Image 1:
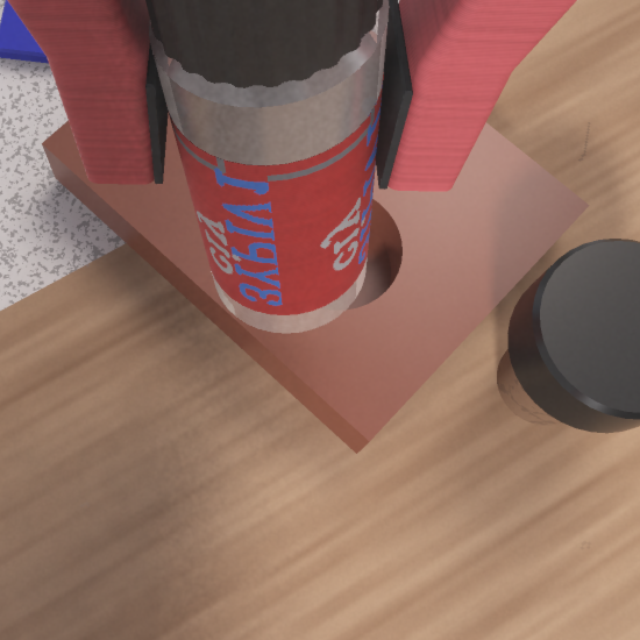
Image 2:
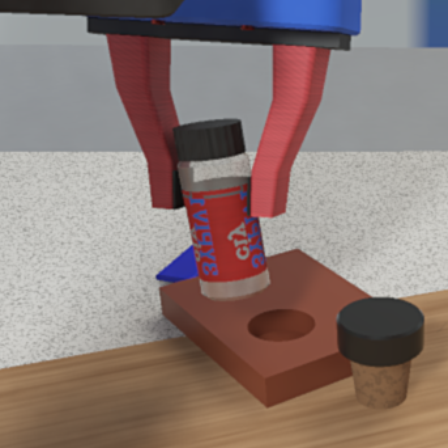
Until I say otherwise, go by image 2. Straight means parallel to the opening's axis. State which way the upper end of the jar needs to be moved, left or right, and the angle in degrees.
Right, 5 degrees
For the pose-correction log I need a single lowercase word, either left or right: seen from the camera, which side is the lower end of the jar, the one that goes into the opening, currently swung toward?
right
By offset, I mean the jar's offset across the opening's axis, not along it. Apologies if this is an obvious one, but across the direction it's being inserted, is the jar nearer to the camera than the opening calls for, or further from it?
nearer
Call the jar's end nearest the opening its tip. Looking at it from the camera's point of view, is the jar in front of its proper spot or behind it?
front
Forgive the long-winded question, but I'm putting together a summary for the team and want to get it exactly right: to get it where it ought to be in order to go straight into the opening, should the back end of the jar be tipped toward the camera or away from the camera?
Toward
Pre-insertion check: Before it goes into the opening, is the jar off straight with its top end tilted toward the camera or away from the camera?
Its top end is tilted 11° away from the camera.
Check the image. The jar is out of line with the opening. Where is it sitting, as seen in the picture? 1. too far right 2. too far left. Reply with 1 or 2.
2
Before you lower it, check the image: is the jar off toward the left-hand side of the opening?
Yes
